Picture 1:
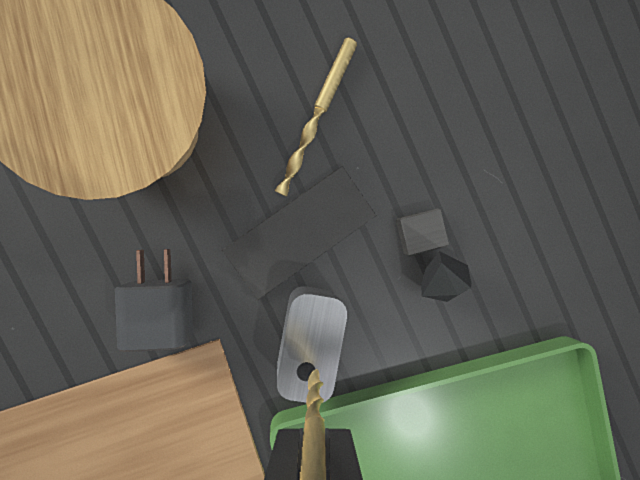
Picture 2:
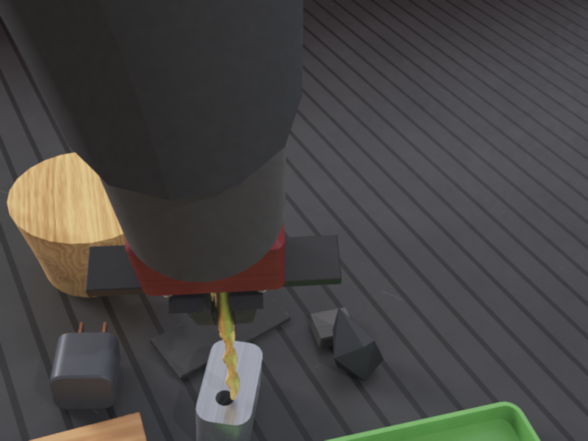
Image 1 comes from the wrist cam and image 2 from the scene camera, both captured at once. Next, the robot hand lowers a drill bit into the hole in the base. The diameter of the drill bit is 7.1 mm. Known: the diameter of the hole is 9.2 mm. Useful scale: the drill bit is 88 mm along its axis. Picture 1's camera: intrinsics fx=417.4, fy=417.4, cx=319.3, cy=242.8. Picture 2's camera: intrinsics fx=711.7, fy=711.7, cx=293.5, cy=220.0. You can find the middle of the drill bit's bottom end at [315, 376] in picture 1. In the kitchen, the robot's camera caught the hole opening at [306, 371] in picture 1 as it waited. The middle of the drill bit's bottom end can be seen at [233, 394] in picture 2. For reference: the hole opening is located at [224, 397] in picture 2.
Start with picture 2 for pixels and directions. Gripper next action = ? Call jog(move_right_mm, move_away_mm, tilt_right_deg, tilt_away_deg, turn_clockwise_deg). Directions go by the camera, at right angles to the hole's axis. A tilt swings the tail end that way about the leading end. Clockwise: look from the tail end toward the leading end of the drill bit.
jog(-4.3, 0.7, 5, 0, 0)
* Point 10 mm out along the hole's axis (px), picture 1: [307, 379]
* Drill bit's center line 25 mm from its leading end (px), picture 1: [315, 398]
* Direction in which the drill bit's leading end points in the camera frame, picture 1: [0.00, -0.03, 1.00]
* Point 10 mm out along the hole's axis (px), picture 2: [225, 385]
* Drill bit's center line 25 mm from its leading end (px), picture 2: [230, 362]
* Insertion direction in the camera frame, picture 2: [-0.08, 0.76, 0.65]
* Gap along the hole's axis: 4.4 mm
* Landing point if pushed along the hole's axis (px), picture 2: [233, 399]
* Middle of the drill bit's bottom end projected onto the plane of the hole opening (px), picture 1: [315, 373]
